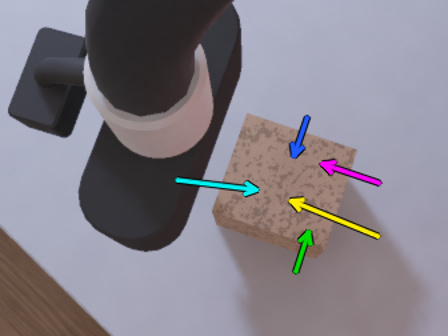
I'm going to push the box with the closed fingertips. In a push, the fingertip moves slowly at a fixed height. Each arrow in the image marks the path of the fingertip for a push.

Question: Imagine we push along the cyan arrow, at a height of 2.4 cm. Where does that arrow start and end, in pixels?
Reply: From (177, 180) to (256, 189)

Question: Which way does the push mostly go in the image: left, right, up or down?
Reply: right

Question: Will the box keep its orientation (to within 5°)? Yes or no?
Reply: Yes
